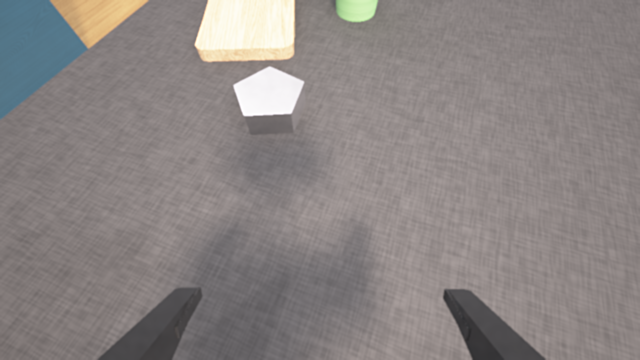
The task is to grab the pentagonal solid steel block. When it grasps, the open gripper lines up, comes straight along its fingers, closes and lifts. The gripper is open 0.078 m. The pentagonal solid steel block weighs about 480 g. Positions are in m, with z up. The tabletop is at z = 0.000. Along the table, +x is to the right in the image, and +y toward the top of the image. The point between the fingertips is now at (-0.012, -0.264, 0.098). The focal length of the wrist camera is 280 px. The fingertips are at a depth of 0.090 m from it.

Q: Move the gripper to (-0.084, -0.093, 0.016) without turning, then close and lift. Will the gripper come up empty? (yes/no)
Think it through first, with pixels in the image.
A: Open fingertips: (195, 100) and (283, 100)
Their height above the table: 0.016 m
Way in: a finger hits the pentagonal solid steel block at (281, 104).
Answer: yes
